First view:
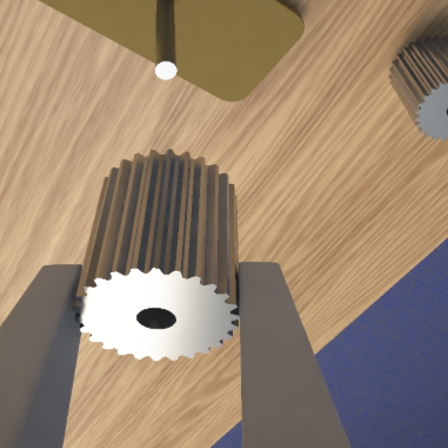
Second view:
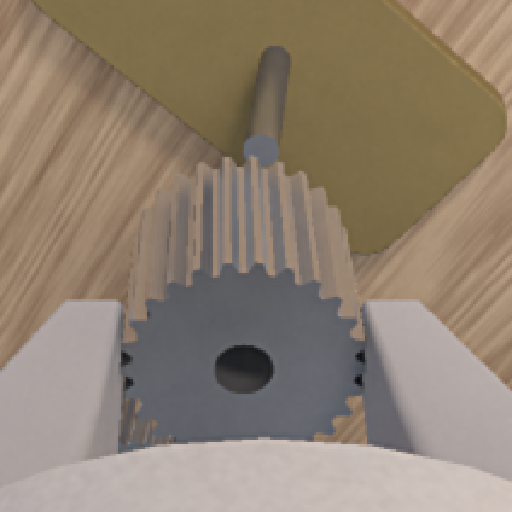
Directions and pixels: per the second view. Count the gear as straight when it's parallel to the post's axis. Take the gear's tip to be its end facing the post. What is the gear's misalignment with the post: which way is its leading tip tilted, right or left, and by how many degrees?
Left, 5 degrees
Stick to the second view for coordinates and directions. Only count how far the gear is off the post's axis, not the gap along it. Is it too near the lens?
Yes
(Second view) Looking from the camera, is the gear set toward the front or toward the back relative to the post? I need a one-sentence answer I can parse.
It is set toward the front.
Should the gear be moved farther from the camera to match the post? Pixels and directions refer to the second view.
Yes
